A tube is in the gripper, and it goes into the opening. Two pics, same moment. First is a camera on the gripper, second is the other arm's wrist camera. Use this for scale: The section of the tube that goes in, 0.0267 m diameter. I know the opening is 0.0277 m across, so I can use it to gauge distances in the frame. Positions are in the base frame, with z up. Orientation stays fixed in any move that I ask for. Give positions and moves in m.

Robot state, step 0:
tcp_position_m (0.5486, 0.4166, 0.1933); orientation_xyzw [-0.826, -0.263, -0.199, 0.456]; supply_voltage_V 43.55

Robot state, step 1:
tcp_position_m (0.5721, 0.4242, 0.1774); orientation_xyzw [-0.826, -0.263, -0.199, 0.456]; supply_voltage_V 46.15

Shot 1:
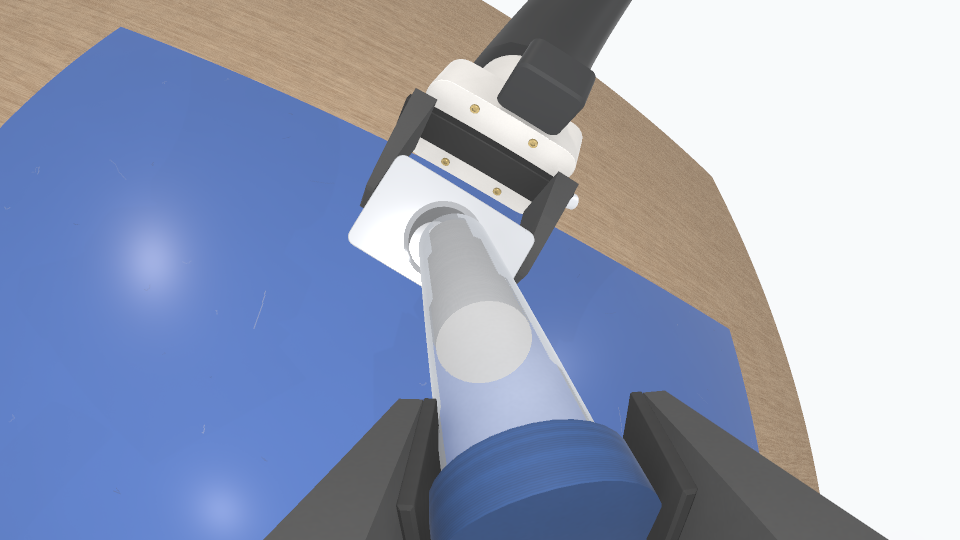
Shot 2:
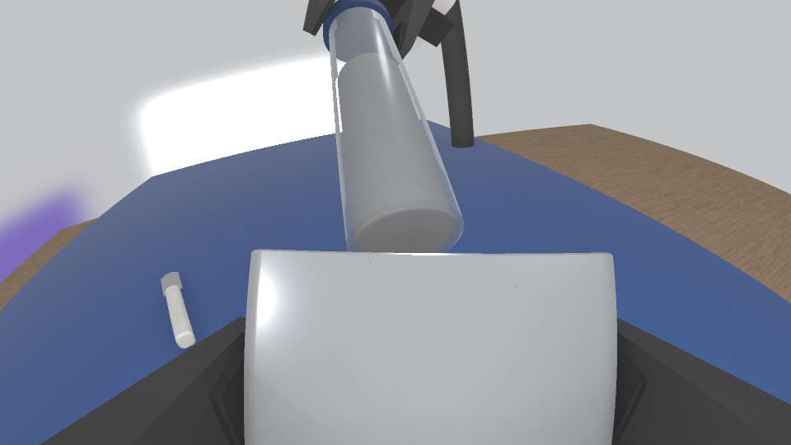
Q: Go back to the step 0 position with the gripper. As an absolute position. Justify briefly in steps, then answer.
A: Now at (0.5721, 0.4242, 0.1774)
Move by (-0.0235, -0.0076, 0.0159)
x: 0.5721 - 0.0235 = 0.5486
y: 0.4242 - 0.0076 = 0.4166
z: 0.1774 + 0.0159 = 0.1933
=> (0.5486, 0.4166, 0.1933)
